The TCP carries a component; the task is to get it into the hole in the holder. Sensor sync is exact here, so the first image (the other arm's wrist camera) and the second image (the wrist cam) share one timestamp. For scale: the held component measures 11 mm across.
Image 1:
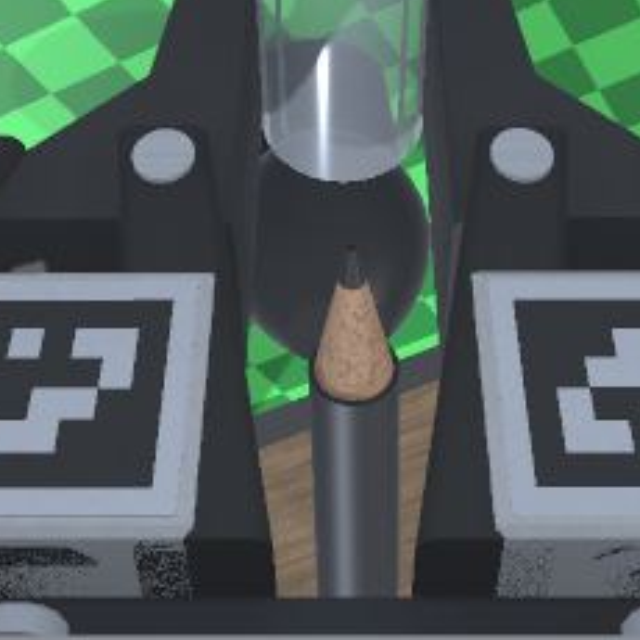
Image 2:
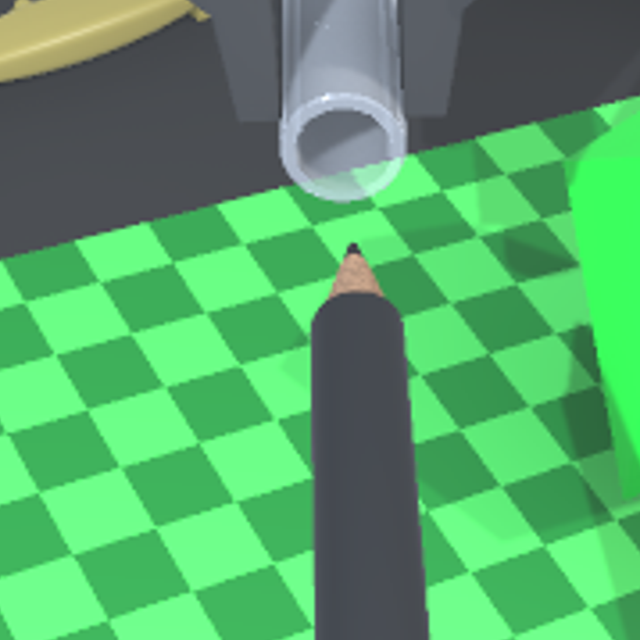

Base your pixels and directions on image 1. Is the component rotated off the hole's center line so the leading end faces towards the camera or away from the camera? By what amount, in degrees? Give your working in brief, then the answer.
Leading end at [351, 248]
50 mm back along its center line: [356, 530]
If it were straight, that would be at [350, 468]
The difference has a component of 63.9 px towards the camera
At about 7.63 px/mm, that's 63.9 / 7.63 = 8.4 mm
Its rear end leans asin(8.4 / 50) = 10° that way, so its leading end points away from the camera
Answer: 10° away
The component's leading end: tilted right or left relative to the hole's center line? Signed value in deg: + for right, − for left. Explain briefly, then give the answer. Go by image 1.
Leading end at [351, 248]
50 mm back along its center line: [356, 530]
If it were straight, that would be at [350, 468]
The difference has a component of 5.6 px right
At about 7.49 px/mm, that's 5.6 / 7.49 = 0.7 mm
Its rear end leans asin(0.7 / 50) = 1° that way, so its leading end points left
Answer: -1
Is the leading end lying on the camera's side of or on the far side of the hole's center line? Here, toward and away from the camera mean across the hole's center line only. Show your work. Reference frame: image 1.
Image 1: leading end at [351, 248], hole at [342, 118]
Image 2: leading end at [353, 245], hole at [343, 151]
Let g be the gap along the axis, d the offset away from image 1's camera, and s the offset to the right in image 1
s ≈ 1.0 mm
In image 1 it looks 14.3 mm out along the axis: 0.65 g - 0.76 d = 14.3
In image 2 it looks 11.1 mm out along the axis: 0.6 g + 0.8 d - 0.02 s = 11.1
Solving: g = 20.4 mm, d = -1.4 mm
Answer: Camera's side
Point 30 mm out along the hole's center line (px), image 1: [343, 286]
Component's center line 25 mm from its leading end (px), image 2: [358, 360]
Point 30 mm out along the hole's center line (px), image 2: [346, 307]
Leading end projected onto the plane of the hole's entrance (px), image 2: [350, 142]
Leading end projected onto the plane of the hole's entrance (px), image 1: [351, 128]
